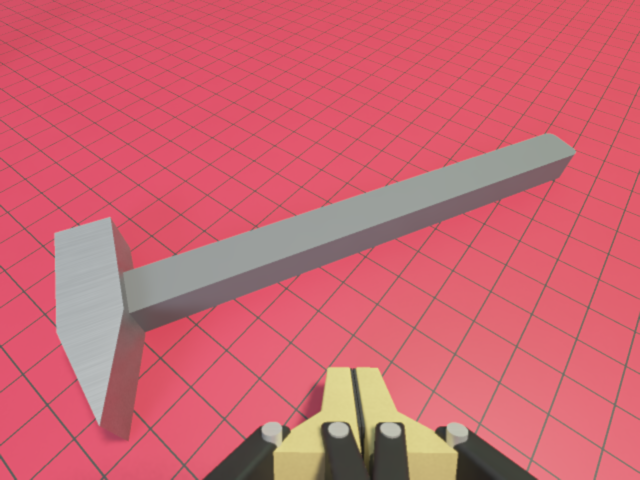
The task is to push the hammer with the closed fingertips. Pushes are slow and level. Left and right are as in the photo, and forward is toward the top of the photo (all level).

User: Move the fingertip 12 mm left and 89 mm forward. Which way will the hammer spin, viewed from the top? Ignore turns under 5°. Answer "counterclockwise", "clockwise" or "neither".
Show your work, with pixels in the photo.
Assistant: The push goes from [352, 391] to [316, 191].
In the photo, it goes mostly up.
The center of mass is at [150, 288].
The push's line passes right of the center of mass.
Pushing up, right of the center of mass, turns it counterclockwise.
Answer: counterclockwise
